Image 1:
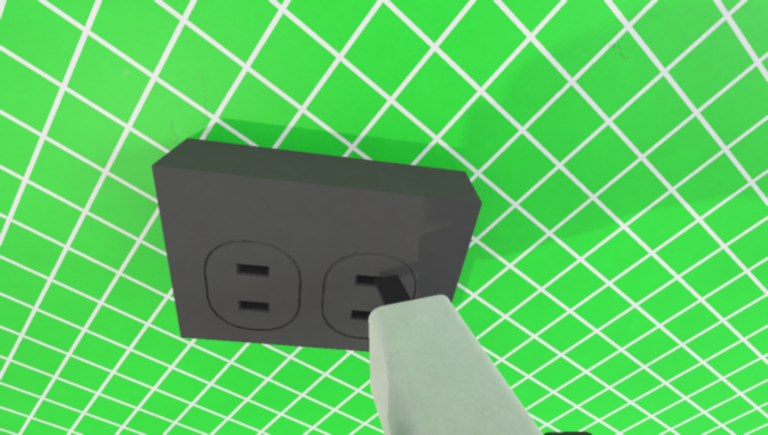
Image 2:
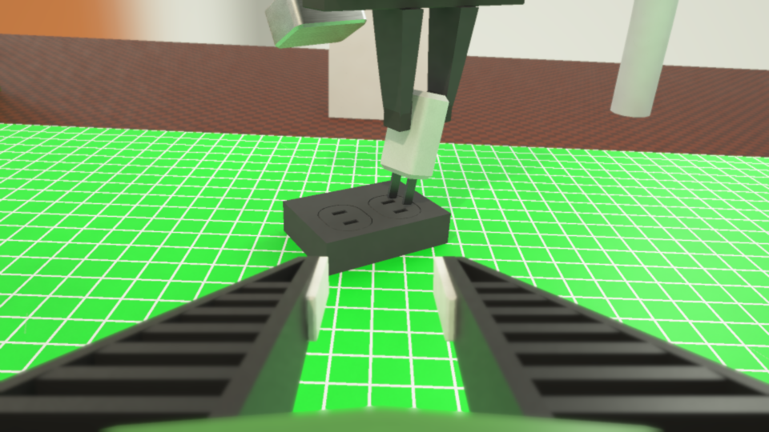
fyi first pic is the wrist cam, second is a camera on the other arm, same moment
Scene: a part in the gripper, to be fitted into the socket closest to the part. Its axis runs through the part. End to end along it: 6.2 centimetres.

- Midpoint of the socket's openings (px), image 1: (368, 299)
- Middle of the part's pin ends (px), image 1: (385, 297)
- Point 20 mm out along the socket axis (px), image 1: (367, 360)
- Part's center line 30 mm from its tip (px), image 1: (428, 389)
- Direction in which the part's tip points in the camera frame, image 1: [-0.28, -0.41, 0.87]
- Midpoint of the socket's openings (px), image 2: (394, 206)
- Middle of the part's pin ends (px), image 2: (399, 201)
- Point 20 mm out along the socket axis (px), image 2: (396, 172)
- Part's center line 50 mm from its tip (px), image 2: (418, 112)
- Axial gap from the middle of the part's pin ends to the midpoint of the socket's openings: 1.3 mm
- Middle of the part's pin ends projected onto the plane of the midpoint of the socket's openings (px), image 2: (398, 203)
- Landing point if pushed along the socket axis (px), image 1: (385, 294)
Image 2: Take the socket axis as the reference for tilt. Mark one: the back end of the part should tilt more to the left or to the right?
left
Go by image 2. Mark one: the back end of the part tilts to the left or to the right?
right
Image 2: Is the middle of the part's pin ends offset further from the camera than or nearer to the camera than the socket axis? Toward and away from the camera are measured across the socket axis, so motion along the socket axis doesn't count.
Further
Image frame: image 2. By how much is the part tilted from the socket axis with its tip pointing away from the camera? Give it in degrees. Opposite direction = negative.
-13
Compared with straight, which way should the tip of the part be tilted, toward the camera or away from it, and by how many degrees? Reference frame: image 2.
Away from the camera, 13°
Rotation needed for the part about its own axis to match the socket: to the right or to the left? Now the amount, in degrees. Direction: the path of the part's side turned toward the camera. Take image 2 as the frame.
Left, 8 deg
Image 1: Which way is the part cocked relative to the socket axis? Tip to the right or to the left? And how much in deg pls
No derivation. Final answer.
Left, 15 deg
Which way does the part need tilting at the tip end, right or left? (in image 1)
Right
